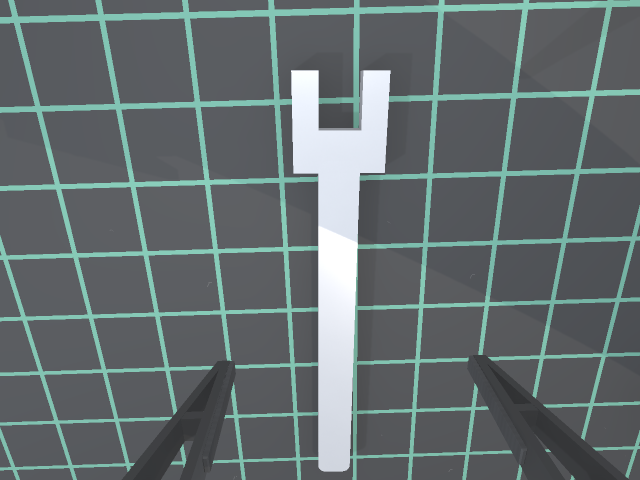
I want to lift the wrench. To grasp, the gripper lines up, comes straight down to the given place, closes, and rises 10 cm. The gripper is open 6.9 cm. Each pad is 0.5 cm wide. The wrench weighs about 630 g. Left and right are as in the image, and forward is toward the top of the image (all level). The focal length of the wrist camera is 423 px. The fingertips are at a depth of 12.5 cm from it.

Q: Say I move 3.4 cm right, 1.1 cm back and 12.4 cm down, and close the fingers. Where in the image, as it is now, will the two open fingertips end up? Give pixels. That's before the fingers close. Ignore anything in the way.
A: (332, 246) and (450, 244)

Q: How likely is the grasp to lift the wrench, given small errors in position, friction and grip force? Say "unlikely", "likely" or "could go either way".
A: unlikely
